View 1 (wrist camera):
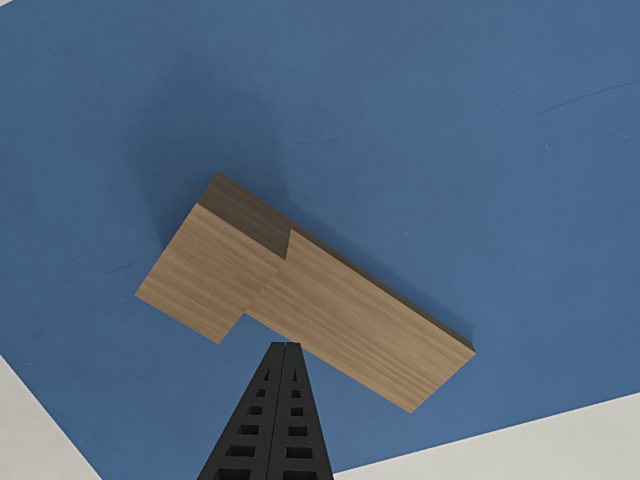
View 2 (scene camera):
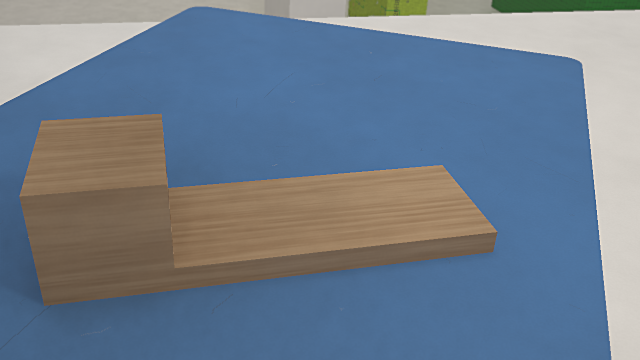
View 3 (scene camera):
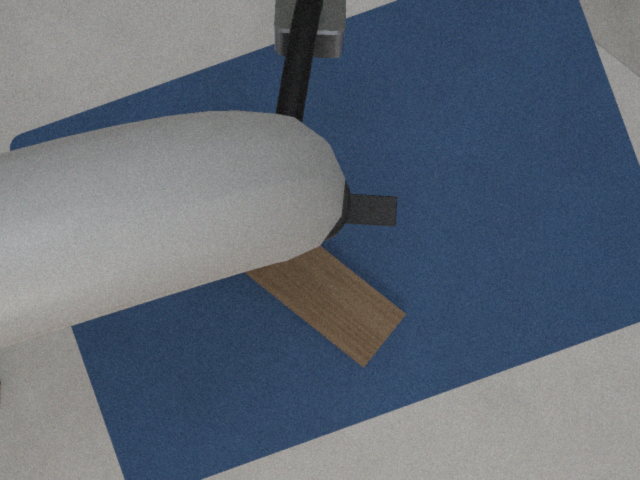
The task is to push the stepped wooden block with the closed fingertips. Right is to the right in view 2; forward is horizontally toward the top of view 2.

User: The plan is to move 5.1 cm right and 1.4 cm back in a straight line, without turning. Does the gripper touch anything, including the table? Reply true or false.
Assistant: false
